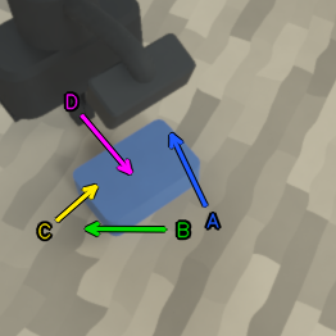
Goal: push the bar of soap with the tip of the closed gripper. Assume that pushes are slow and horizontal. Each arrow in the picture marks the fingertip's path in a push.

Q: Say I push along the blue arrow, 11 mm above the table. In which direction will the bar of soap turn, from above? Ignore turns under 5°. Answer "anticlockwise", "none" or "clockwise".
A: anticlockwise

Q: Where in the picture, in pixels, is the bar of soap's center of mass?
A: [137, 176]

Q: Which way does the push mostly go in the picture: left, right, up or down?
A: up
